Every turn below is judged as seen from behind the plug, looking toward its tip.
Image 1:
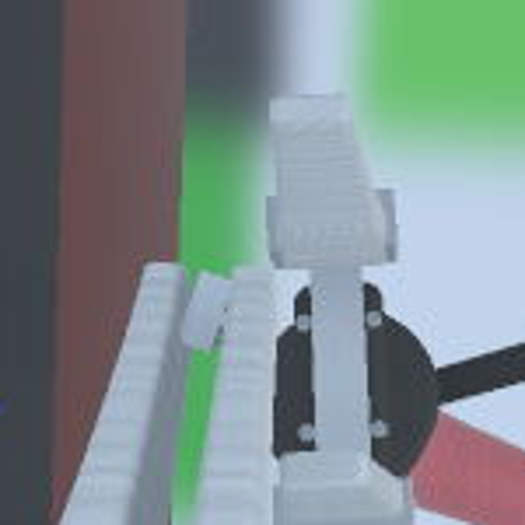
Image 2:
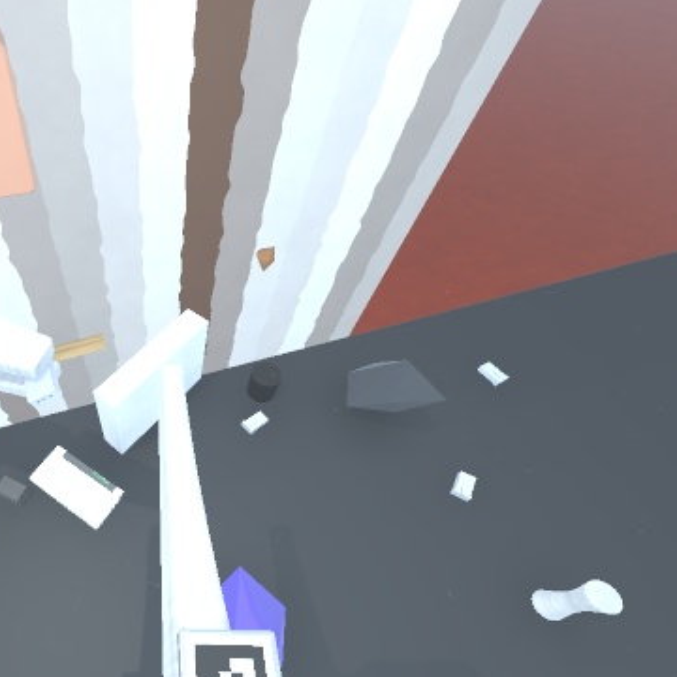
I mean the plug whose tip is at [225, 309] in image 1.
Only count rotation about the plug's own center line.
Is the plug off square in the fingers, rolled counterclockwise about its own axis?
no
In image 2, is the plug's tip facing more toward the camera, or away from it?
toward
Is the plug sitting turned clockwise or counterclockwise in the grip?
clockwise
